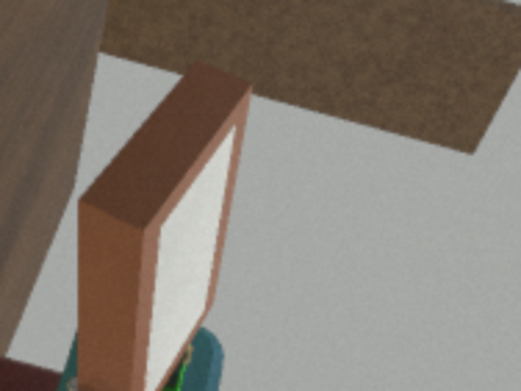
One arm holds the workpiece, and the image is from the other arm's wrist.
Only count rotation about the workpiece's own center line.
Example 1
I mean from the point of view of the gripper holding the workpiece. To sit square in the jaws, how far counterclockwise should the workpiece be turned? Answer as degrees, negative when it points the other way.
-17

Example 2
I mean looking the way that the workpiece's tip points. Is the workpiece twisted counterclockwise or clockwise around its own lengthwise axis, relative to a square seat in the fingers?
Counterclockwise

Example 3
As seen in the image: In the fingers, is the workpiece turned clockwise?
Yes
